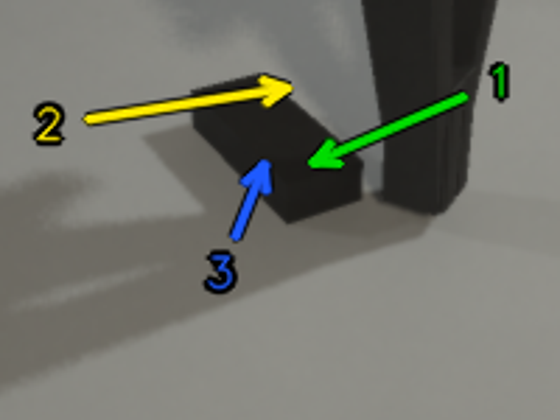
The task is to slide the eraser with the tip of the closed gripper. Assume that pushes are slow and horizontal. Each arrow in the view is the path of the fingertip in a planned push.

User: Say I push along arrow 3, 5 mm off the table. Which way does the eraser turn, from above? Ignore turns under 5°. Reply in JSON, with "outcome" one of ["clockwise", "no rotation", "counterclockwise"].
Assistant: {"outcome": "counterclockwise"}
